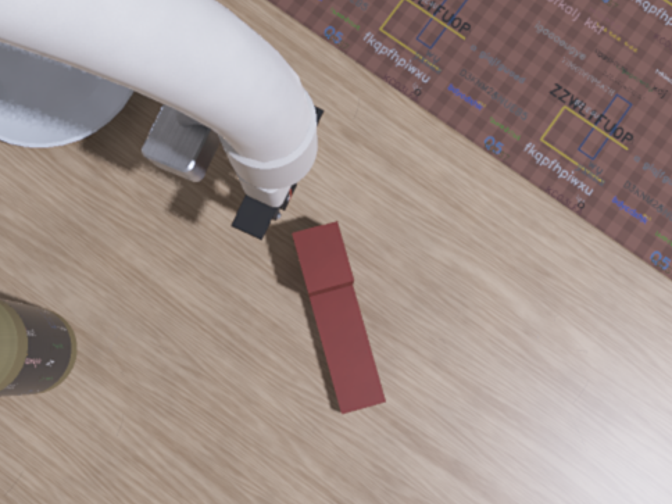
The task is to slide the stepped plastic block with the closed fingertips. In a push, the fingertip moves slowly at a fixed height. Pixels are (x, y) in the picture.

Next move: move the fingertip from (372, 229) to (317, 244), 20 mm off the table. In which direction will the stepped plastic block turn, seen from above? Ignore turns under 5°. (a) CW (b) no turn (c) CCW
c

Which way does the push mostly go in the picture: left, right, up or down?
left
